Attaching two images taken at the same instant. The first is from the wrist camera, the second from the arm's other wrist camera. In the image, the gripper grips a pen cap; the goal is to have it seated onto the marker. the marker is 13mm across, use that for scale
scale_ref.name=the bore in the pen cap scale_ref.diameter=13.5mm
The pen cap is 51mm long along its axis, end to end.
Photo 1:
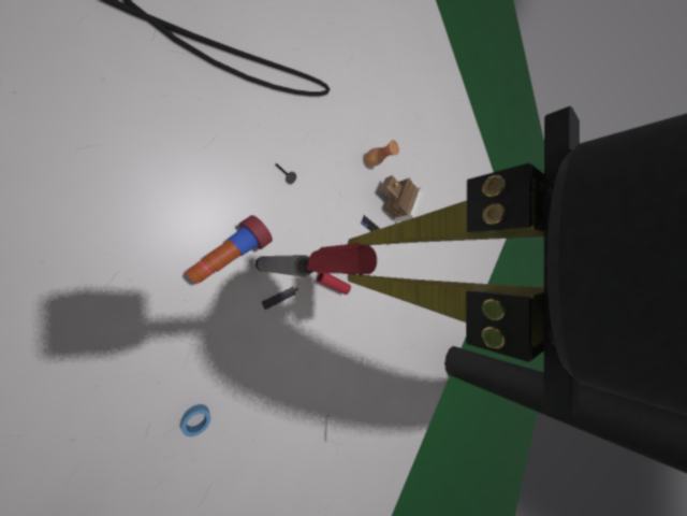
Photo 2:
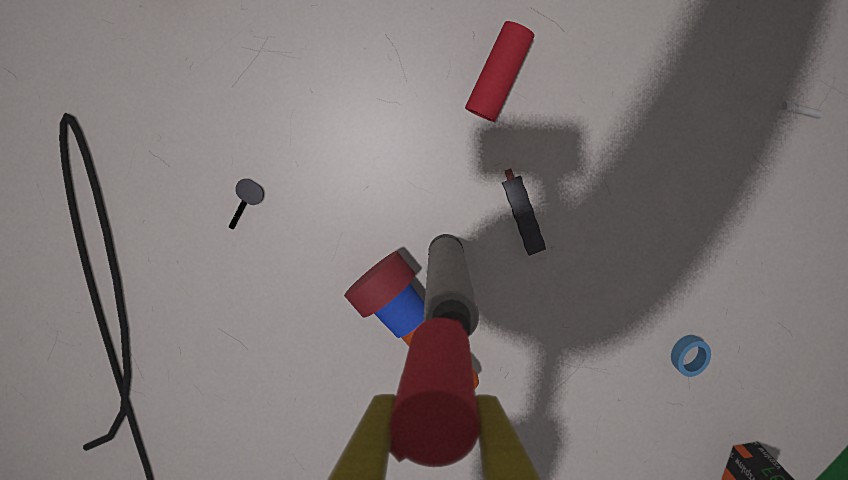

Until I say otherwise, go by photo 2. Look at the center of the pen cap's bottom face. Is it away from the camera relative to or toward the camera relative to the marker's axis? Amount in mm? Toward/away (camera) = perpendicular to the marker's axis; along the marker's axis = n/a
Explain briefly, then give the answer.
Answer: Photo 2: leading end at (440, 345), marker at (452, 336)
Photo 1: leading end at (318, 261), marker at (314, 266)
Let g be the gap along the axis, d the offset away from photo 2's camera, and s the offset to the right in photo 2
s ≈ -4.0 mm
In photo 2 it looks 2.5 mm out along the axis: 0.38 g + 0.93 d + 0.03 s = 2.5
In photo 1 it looks 2.7 mm out along the axis: 0.49 g - 0.86 d + 0.1 s = 2.7
Solving: g = 6.6 mm, d = 0.1 mm
Answer: Away, 0.1 mm
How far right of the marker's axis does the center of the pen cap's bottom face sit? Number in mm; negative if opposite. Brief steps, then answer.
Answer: Leading end at (440, 345), marker at (452, 336)
Gap along the axis ≈ 6.6 mm
Pushed straight on, it lands at (439, 337)
Its miss has a component of 13.0 px left
Scale that way ≈ 3.29 px/mm
Offset = 13.0 / 3.29 = 4.0 mm
Answer: -4.0
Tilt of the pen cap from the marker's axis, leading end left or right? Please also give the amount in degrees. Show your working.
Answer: Leading end at (440, 345)
50 mm back along its center line: (434, 427)
If it were straight, that would be at (441, 443)
The difference has a component of 5.9 px left
At about 5.12 px/mm, that's 5.9 / 5.12 = 1.2 mm
Its rear end leans asin(1.2 / 50) = 1° that way, so its leading end points right
Answer: Right, 1°
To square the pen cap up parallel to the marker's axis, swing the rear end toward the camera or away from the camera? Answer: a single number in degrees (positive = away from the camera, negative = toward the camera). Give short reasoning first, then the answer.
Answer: Leading end at (440, 345)
50 mm back along its center line: (434, 427)
If it were straight, that would be at (441, 443)
The difference has a component of 16.0 px toward the camera
At about 4.14 px/mm, that's 16.0 / 4.14 = 3.9 mm
Its rear end leans asin(3.9 / 50) = 4° that way, so its leading end points away from the camera
Answer: 4
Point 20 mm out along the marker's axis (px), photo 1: (328, 267)
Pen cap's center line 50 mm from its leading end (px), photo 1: (366, 260)
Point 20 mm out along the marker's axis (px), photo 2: (455, 364)
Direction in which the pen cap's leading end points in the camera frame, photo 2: [0.05, -0.11, 0.99]
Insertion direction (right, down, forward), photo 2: [0.03, -0.19, 0.98]
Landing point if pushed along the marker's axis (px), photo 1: (313, 261)
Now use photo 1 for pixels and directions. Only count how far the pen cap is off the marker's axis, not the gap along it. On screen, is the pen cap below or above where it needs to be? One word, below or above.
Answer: above
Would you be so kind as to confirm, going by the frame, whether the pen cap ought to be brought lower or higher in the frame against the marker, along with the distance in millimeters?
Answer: Lower, 3.9 mm
